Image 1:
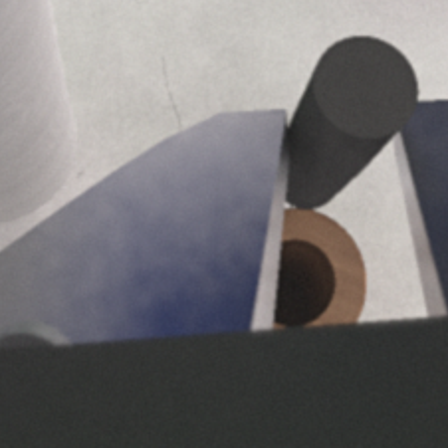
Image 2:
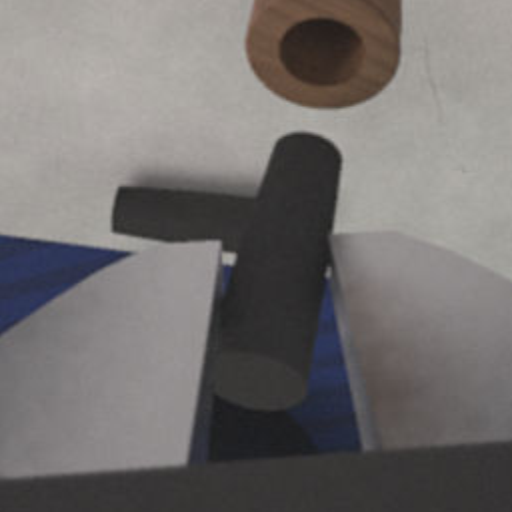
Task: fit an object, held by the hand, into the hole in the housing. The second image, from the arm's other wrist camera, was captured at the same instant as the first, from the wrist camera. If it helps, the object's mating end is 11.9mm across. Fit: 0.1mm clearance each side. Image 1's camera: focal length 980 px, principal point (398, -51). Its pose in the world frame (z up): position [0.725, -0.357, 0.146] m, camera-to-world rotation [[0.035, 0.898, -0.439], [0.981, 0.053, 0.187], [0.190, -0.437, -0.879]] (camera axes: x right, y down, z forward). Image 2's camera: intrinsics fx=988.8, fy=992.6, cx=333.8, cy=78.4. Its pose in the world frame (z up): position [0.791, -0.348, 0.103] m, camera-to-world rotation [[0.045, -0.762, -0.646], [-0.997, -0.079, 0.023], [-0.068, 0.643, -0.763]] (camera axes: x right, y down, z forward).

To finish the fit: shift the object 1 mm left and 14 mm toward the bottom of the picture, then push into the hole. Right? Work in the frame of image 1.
Not yet. Tilt the object's tail end 5 deg left and 4 deg toward the bottom of the picture, pivoting on its tip. Then make that move, and push it straight in.
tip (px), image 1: (306, 175)
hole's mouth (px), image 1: (293, 282)
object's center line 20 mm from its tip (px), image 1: (336, 130)
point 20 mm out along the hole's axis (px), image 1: (309, 260)
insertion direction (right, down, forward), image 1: [-0.19, 0.44, 0.88]
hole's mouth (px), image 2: (322, 53)
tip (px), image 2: (307, 156)
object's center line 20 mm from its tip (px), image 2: (280, 271)
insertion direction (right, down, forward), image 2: [0.07, -0.64, 0.76]
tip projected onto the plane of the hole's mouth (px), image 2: (311, 127)
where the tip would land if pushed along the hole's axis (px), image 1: (302, 184)
